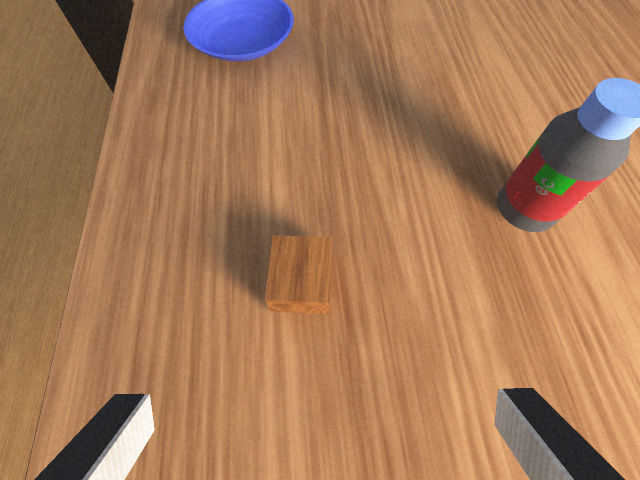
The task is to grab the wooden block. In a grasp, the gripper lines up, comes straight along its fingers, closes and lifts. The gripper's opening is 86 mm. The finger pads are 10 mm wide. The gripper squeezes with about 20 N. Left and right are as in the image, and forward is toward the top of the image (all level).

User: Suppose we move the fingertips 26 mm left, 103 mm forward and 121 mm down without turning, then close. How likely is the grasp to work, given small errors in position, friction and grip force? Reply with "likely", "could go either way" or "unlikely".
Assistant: likely
